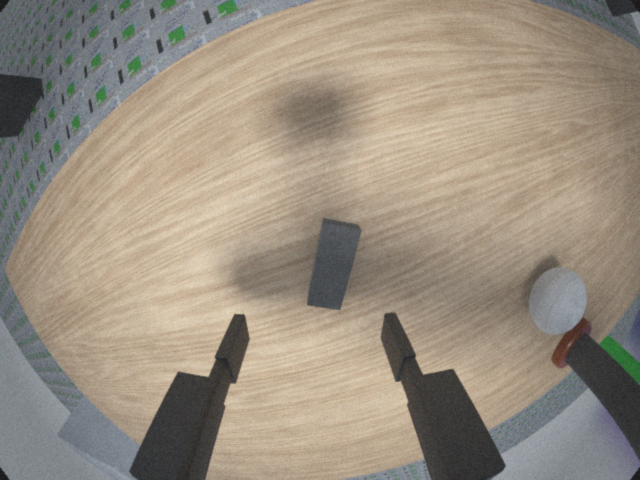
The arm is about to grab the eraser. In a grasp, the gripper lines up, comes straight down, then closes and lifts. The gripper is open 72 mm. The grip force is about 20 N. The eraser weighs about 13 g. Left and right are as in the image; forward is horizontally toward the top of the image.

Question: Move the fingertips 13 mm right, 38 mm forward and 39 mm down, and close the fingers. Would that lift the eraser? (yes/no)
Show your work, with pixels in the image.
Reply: Open fingertips: (275, 236) and (392, 235)
Their height above the table: 7 mm
Way in: clear.
The fingers overlap it by 5 mm from their tips.
Width at the pads: 24 mm
Once gripped, the pads press on it head-on.
Weight: about 13 g
Center of mass: (332, 266), 21 mm horizontally from the middle of where it's gripped
The pads can hold that.
Answer: yes

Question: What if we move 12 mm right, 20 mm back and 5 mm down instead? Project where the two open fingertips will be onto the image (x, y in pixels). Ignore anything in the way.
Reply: (275, 349) and (394, 345)

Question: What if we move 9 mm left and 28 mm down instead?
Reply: (244, 299) and (357, 299)

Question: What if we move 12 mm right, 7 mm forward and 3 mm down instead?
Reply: (269, 315) and (403, 311)

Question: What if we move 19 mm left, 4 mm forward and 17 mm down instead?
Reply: (222, 303) and (343, 305)

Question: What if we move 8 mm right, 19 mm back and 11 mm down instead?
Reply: (269, 340) and (386, 337)
